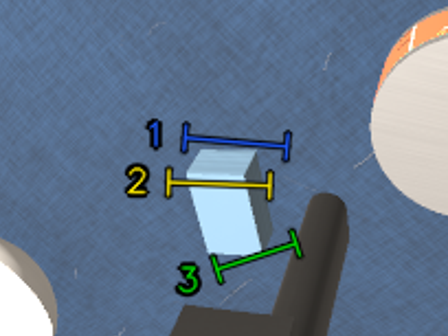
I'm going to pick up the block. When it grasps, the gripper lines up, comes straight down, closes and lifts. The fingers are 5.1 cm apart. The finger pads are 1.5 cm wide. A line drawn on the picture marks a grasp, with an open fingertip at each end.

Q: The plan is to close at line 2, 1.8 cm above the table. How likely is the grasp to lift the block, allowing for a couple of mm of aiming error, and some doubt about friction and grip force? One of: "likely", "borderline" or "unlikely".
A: likely
